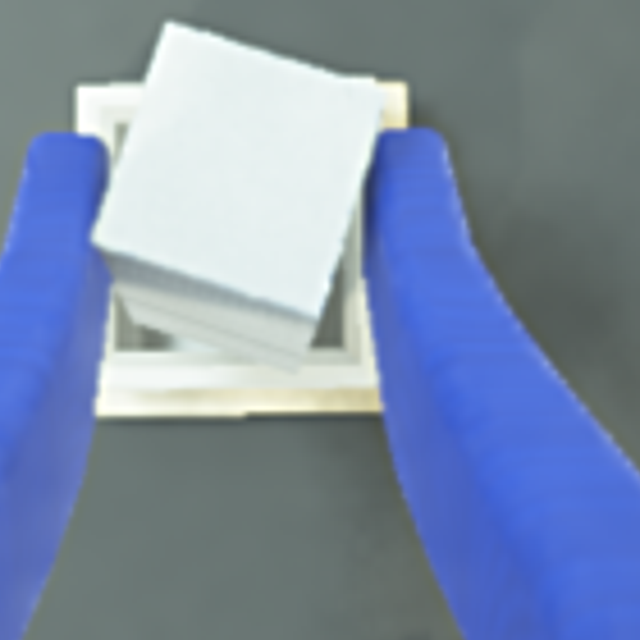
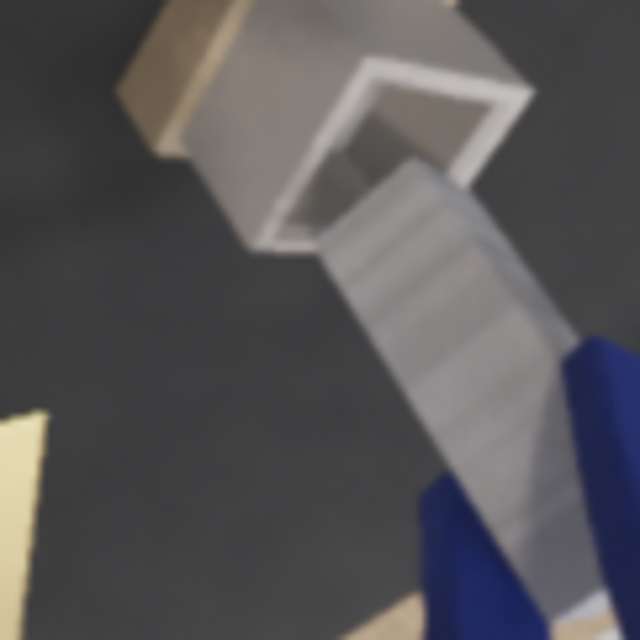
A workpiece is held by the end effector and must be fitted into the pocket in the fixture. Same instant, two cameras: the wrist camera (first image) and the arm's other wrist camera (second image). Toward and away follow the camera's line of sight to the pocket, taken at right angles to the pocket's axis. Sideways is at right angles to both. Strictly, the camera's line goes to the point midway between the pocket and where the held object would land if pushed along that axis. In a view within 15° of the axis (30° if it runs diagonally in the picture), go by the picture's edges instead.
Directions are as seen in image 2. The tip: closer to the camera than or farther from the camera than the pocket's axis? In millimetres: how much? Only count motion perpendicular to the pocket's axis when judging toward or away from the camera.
2.0 mm closer

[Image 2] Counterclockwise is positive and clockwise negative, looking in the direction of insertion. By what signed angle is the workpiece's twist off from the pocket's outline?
-19°

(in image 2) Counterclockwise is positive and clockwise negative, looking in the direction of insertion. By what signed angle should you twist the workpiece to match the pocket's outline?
+19°

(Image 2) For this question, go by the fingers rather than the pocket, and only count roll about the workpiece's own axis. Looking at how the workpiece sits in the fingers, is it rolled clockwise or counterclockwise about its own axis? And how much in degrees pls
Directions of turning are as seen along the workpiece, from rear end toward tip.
19° clockwise

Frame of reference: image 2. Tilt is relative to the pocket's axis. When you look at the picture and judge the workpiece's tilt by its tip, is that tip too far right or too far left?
The tip is too far right.

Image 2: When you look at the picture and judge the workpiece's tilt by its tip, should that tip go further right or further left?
The tip should go further left.

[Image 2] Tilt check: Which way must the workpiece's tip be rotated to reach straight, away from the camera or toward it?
The tip must be rotated 7° away from the camera.

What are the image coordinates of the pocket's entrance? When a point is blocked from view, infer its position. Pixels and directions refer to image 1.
(226, 231)

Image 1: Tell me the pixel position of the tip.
(241, 265)

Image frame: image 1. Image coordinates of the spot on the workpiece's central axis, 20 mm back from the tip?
(241, 232)

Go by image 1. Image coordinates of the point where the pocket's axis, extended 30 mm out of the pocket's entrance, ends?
(182, 203)

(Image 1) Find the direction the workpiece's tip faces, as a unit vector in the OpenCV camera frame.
[0.01, 0.32, 0.95]

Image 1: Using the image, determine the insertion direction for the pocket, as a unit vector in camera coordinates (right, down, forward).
[0.11, 0.25, 0.96]

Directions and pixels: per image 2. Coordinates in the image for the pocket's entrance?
(395, 170)

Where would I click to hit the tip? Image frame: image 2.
(392, 215)

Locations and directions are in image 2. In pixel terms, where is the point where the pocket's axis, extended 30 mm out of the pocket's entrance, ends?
(535, 345)

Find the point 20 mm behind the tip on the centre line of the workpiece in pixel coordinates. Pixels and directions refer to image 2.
(482, 348)

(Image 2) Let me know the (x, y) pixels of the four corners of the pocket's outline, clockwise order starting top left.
(376, 86), (502, 110), (412, 239), (285, 231)

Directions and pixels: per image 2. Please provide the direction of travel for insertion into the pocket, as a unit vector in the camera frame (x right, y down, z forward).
[-0.47, -0.67, 0.57]

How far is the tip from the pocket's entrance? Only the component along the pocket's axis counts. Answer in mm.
6.4 mm

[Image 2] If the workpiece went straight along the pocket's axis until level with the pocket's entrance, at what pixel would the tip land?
(366, 180)

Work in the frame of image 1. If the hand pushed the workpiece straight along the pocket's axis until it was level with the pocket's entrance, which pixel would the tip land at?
(248, 269)
